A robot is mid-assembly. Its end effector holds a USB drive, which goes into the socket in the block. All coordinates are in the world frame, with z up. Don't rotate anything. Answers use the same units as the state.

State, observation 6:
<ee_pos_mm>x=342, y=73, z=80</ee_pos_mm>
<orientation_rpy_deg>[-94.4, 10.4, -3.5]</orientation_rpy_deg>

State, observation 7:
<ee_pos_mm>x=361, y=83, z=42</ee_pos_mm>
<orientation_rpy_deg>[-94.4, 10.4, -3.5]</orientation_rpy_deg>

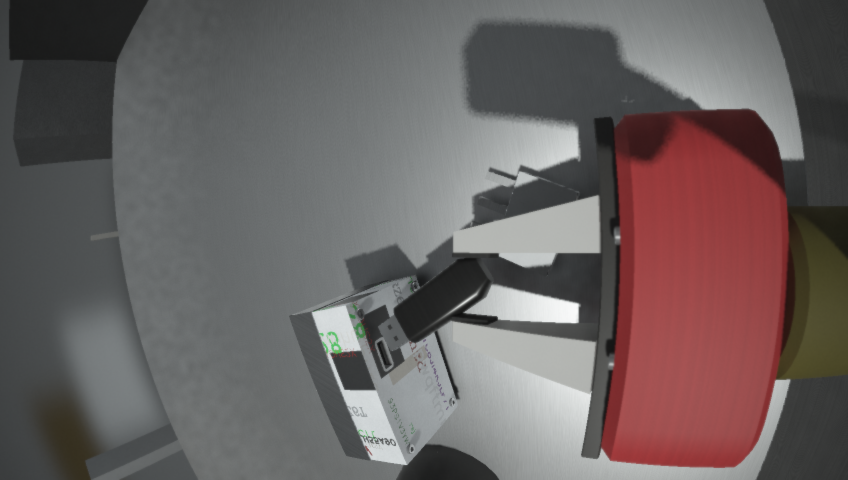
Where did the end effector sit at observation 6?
x=342, y=73, z=80

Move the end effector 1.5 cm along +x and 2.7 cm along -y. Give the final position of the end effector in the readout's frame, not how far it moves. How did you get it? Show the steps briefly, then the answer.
Now at x=361, y=83, z=42
Move by x=15, y=-27, z=0
x: 361 + 15 = 376
y: 83 - 27 = 56
z: 42 + 0 = 42
Answer: x=376, y=56, z=42

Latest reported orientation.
[-94.4, 10.4, -3.5]
